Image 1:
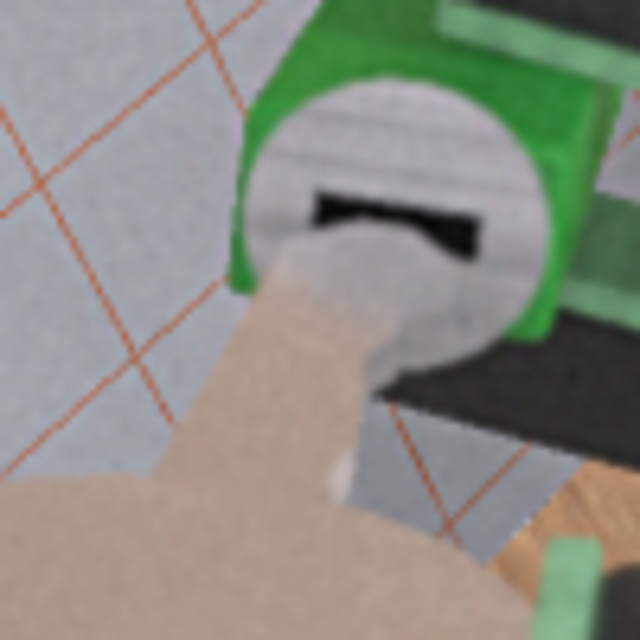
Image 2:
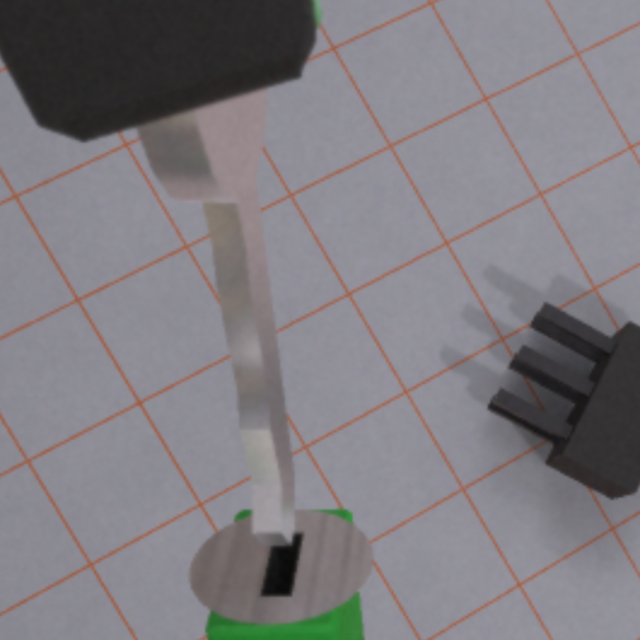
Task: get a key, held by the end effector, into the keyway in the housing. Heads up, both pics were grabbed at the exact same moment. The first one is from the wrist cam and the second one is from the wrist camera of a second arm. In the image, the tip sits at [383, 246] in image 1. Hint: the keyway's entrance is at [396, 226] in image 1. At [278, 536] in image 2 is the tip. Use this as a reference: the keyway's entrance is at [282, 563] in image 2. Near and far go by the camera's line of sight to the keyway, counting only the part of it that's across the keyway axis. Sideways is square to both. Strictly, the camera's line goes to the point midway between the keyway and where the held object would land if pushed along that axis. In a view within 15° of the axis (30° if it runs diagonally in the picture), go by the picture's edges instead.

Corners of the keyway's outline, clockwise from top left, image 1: [314, 188], [484, 215], [477, 263], [308, 236]
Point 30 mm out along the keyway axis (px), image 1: [245, 534]
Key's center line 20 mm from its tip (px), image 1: [284, 444]
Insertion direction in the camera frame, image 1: [0.00, -0.28, 0.96]
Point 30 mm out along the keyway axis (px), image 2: [227, 167]
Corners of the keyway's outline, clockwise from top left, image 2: [274, 533], [304, 532], [292, 596], [260, 597]
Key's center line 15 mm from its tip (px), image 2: [252, 353]
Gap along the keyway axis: 2 mm
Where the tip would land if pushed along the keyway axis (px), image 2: [282, 562]
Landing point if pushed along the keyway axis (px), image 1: [393, 226]
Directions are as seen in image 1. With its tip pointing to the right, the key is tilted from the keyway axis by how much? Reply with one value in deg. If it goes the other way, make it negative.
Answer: 0
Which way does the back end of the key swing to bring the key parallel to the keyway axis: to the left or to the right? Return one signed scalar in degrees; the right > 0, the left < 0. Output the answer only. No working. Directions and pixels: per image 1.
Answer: 0
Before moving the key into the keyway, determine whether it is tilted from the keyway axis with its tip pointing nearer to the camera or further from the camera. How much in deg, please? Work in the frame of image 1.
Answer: 0°
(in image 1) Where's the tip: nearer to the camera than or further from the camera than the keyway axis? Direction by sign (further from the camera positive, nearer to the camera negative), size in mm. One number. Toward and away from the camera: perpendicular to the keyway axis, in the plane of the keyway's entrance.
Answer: 0
